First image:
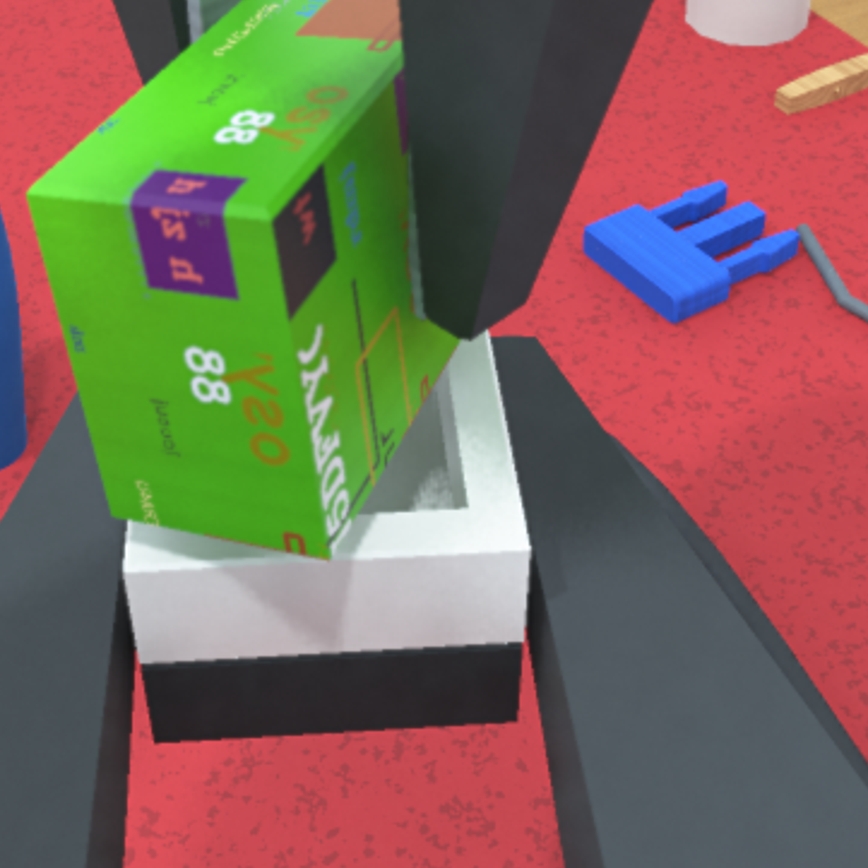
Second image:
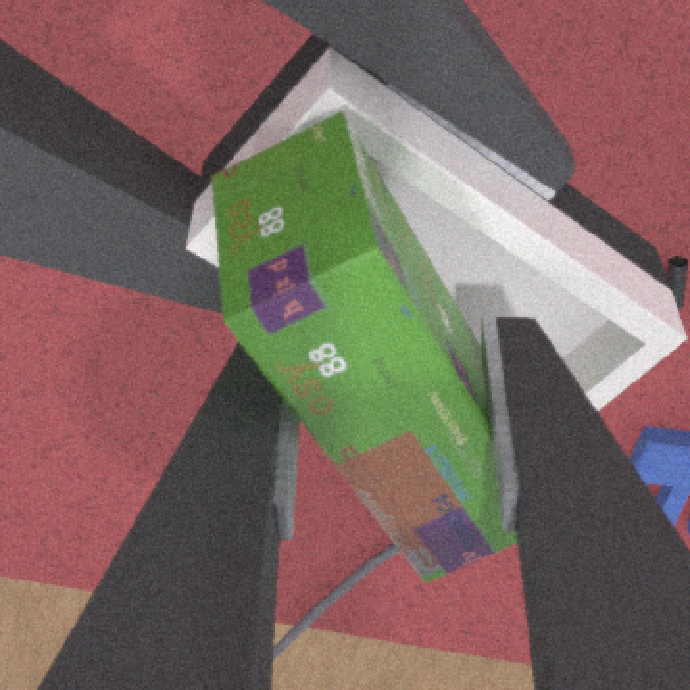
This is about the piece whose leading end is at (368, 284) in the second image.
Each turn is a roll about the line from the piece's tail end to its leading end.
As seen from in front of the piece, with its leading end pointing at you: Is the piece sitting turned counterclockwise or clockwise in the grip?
clockwise
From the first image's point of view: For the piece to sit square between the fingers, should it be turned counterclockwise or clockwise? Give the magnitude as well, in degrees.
clockwise, 23.7 degrees
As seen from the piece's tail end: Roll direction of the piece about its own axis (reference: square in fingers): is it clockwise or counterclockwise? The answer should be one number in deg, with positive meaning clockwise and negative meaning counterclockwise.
-23.7
